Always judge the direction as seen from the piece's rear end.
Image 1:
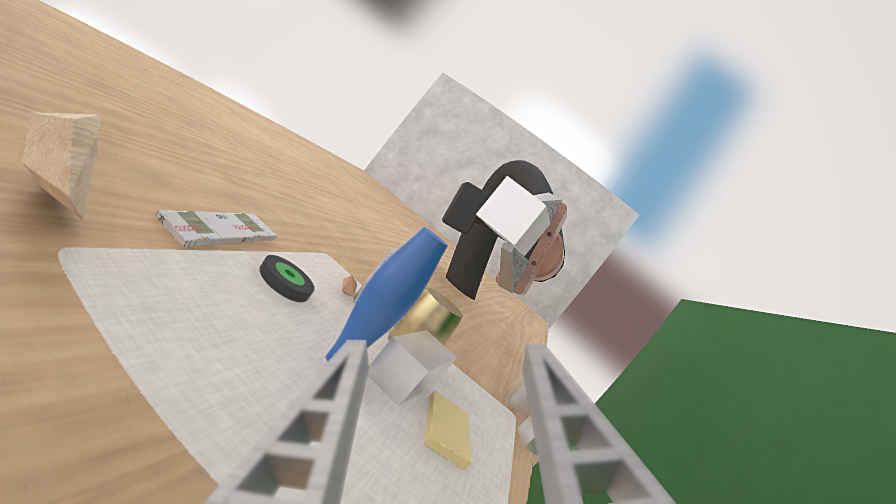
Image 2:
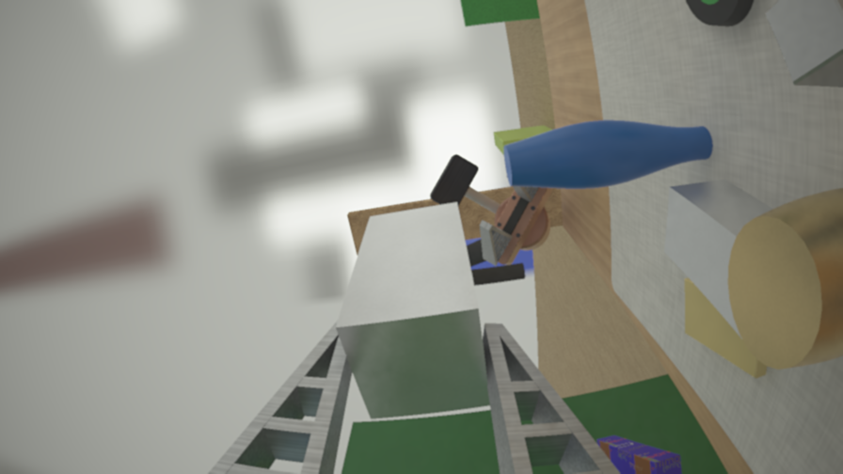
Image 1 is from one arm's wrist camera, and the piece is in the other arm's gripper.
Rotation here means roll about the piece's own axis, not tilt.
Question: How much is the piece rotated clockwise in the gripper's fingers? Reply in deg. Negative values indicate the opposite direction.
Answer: -11.1
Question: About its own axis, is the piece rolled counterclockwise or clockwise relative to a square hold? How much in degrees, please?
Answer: Counterclockwise, 11.1°
